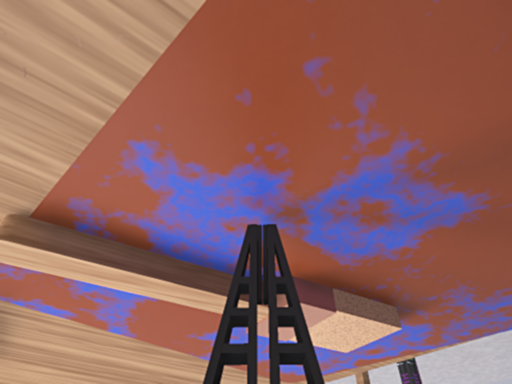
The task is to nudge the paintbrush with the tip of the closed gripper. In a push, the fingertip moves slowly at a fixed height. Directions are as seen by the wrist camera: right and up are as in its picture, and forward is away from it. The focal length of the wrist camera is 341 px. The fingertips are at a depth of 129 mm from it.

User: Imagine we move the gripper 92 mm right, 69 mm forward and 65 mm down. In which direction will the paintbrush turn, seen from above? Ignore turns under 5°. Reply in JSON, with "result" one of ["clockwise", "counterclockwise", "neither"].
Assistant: {"result": "neither"}

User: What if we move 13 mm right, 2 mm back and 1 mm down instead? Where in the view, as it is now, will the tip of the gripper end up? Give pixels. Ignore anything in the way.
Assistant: [298, 231]
